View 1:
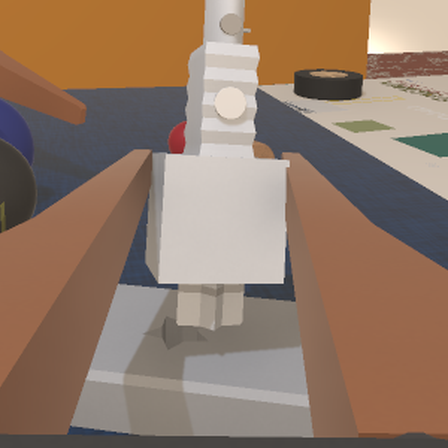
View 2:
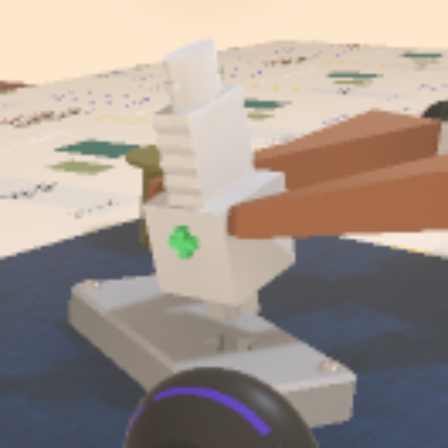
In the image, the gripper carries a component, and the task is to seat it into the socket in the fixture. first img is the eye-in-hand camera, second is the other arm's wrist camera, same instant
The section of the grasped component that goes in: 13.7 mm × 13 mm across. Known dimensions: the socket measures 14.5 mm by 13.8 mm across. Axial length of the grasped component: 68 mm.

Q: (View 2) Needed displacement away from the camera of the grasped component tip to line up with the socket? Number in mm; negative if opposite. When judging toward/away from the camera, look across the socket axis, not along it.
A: -9

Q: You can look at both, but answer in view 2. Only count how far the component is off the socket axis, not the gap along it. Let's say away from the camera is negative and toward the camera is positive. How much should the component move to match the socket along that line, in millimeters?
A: +9 mm

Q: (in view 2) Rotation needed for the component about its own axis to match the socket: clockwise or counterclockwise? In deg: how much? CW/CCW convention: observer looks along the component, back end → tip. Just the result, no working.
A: clockwise, 23°

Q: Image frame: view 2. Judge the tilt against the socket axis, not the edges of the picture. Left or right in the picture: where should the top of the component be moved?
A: Right

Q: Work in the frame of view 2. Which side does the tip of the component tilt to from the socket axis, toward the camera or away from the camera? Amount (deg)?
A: away, 9°
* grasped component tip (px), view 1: [207, 322]
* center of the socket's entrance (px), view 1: [178, 331]
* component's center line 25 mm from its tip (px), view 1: [214, 201]
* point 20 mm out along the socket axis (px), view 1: [178, 245]
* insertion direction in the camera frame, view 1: [-0.03, 0.98, 0.22]
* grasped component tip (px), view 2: [233, 311]
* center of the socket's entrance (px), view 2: [230, 343]
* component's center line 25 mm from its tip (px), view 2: [218, 223]
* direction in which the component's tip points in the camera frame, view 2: [0.24, 0.83, 0.51]
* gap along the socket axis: 5 mm
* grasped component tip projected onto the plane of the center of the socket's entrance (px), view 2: [231, 331]
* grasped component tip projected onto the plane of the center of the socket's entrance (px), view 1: [207, 346]

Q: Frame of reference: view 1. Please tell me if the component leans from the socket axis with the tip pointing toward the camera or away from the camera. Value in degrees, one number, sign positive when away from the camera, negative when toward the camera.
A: -15

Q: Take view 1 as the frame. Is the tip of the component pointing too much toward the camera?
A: Yes
